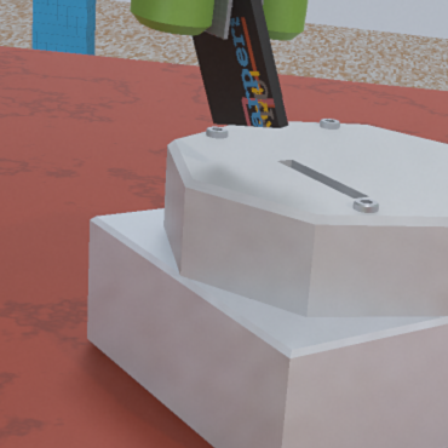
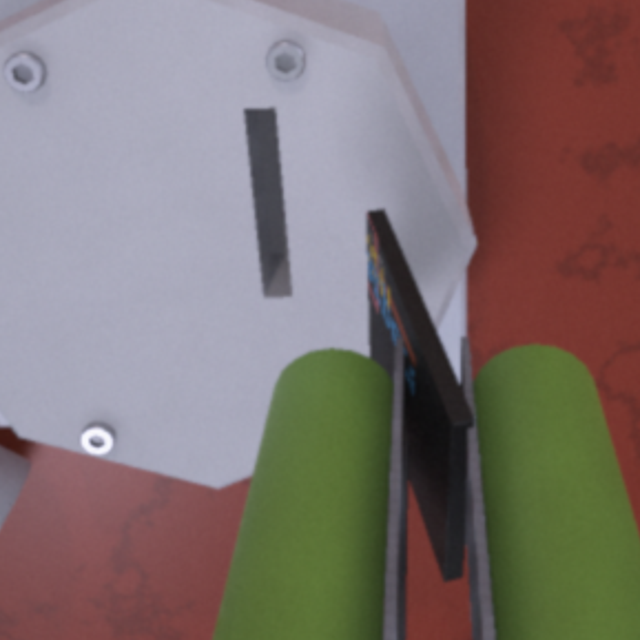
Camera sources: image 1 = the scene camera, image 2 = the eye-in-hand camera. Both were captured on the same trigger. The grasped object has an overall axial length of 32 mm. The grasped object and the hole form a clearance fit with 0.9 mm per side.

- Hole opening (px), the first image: (321, 178)
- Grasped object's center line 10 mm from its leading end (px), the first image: (237, 72)
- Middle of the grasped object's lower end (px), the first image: (249, 125)
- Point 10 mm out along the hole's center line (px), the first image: (326, 128)
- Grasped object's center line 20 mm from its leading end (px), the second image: (423, 413)
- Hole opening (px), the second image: (269, 207)
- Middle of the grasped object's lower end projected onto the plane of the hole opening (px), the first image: (246, 173)
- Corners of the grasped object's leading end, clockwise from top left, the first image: (213, 124), (222, 121), (289, 125), (279, 128)
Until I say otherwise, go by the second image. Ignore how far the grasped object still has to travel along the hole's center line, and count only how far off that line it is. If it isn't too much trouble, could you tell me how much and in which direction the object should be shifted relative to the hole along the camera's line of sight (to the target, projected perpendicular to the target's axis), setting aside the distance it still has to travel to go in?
6 mm toward the camera
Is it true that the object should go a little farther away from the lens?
No
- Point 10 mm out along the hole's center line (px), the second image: (262, 242)
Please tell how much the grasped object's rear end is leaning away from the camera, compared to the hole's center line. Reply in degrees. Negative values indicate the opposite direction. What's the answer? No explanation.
11.3
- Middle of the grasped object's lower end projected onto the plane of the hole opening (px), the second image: (374, 253)
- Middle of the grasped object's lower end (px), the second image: (376, 289)
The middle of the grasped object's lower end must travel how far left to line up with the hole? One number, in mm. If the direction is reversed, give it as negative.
14
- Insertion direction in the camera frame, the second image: [-0.04, -0.42, 0.91]
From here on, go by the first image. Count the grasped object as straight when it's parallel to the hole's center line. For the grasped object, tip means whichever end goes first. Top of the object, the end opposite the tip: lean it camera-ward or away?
Camera-ward
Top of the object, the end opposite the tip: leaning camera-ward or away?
Away
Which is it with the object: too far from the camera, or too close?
Too close to the camera, 2 mm.
